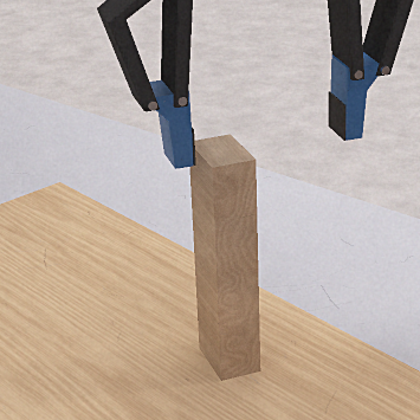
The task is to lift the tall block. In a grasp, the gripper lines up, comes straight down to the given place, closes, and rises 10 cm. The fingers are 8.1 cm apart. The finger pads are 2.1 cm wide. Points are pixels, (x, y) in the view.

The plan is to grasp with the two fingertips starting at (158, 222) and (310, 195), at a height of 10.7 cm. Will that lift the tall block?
Yes
